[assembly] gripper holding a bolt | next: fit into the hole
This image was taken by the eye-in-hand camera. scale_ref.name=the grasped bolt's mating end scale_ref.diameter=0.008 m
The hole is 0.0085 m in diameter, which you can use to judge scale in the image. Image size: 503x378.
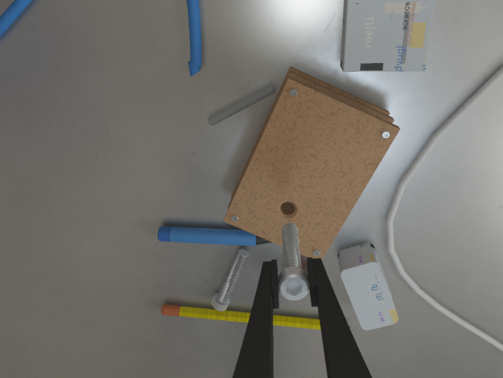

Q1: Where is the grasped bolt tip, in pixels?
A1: (289, 229)
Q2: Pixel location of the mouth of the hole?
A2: (287, 209)
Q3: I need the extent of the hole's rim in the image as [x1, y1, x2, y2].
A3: [280, 203, 294, 216]
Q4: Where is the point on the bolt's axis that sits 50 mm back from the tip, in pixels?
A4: (293, 287)
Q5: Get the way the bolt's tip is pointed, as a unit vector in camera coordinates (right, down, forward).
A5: [0.04, -0.38, 0.92]
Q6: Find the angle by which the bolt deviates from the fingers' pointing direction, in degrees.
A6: 0°
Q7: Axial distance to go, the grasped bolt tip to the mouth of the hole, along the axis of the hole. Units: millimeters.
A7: 37 mm
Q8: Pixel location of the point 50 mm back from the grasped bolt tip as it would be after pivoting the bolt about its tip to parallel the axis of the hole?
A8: (286, 290)
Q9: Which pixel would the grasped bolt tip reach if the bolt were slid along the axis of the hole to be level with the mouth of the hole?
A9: (291, 197)
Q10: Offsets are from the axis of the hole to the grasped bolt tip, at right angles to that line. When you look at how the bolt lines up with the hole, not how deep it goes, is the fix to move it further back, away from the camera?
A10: Yes
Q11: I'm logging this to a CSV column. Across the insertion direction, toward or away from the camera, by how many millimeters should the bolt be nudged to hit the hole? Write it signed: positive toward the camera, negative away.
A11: -8
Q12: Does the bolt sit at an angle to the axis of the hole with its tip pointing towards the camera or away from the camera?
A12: Away
